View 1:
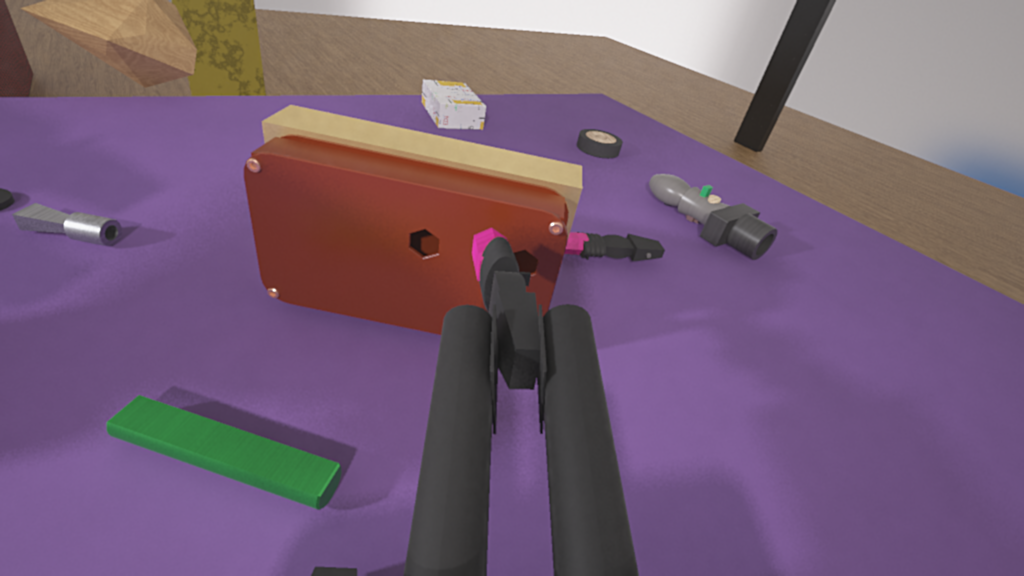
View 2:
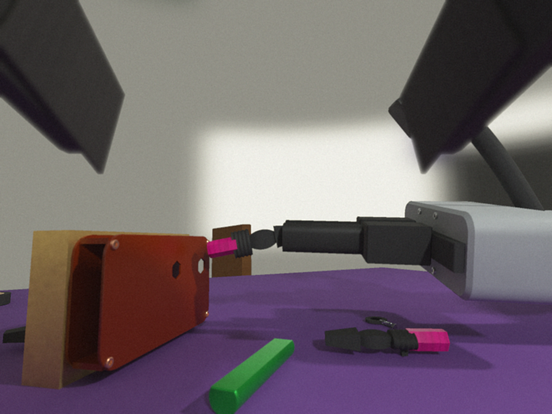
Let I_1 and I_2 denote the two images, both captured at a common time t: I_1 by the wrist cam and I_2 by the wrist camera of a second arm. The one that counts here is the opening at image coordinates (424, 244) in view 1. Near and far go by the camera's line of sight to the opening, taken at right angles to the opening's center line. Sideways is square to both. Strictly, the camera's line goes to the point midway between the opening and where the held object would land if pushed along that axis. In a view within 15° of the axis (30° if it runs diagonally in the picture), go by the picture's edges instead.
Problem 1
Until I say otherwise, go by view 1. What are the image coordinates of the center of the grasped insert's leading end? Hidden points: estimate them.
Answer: (489, 244)

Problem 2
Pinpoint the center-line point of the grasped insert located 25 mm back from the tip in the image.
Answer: (498, 276)

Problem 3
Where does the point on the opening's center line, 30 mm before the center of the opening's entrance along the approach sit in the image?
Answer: (400, 289)

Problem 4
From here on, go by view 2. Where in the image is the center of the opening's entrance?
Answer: (176, 270)

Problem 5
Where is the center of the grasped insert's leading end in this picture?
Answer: (208, 250)

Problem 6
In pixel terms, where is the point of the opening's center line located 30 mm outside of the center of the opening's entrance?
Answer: (216, 270)

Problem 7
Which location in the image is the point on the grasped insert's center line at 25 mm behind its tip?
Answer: (241, 243)

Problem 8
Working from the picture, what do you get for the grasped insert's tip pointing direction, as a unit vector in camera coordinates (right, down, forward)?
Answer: [-0.98, 0.19, -0.02]

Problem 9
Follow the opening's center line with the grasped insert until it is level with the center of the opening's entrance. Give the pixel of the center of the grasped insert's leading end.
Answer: (194, 250)

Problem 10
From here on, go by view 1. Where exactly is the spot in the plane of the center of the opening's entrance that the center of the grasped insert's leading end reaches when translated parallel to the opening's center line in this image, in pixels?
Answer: (494, 228)

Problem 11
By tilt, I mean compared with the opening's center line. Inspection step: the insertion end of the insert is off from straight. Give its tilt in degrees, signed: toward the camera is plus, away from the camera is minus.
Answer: -14°

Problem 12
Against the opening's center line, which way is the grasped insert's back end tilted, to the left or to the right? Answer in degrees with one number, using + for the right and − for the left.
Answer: +11

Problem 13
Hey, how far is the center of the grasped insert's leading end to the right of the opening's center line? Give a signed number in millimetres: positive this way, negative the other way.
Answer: +21.7

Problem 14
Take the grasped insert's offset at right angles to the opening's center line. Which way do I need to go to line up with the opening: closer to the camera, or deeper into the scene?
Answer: Deeper into the scene.

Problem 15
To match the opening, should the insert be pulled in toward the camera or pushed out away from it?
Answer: Pushed out

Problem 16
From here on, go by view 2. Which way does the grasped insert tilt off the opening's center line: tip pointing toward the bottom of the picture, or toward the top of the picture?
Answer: Down

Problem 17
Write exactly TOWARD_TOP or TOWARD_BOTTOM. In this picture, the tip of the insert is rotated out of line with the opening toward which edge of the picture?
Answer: TOWARD_BOTTOM
